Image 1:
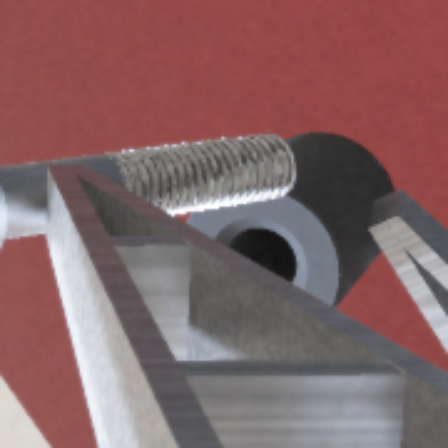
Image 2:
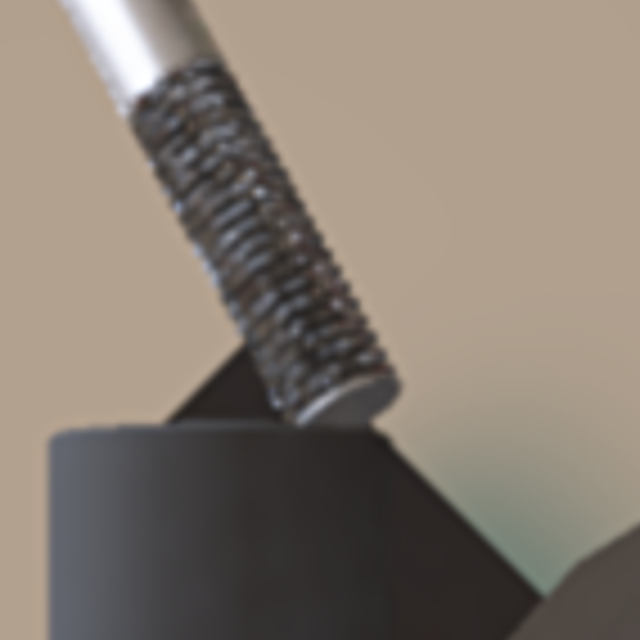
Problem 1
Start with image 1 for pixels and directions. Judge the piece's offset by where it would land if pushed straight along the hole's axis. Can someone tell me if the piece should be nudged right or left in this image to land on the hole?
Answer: It should be nudged left.
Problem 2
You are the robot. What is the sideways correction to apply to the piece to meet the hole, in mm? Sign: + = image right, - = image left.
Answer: -1.9 mm
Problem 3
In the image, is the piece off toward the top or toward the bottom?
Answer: Top
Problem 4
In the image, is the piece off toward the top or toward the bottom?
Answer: Top
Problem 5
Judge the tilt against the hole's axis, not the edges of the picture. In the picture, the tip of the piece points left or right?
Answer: right
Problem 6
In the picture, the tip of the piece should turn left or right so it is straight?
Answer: left
